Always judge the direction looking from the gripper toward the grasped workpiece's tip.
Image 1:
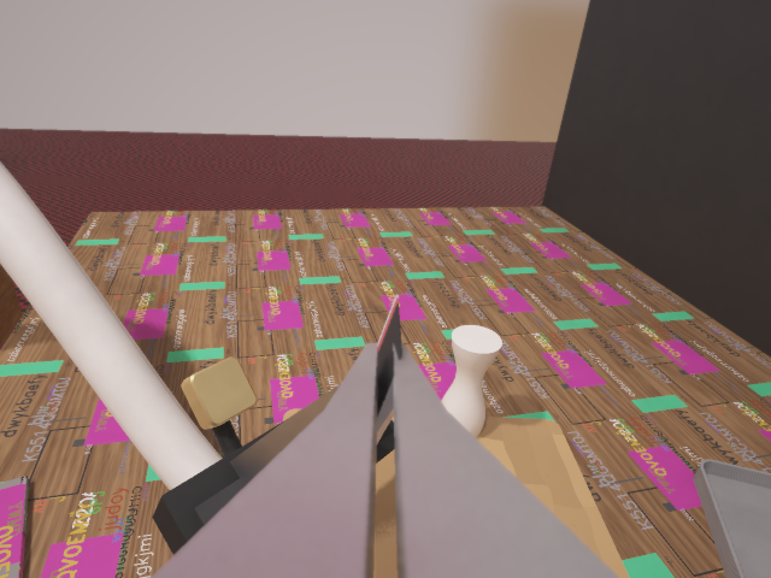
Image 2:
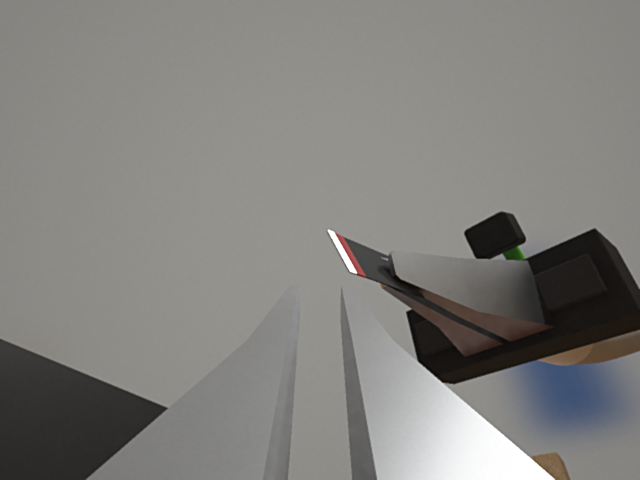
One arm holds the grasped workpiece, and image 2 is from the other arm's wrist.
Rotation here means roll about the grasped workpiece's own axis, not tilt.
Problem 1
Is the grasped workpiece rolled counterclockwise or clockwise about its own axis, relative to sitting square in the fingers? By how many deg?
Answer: clockwise, 20 deg
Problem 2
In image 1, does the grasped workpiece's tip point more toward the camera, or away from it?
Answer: away
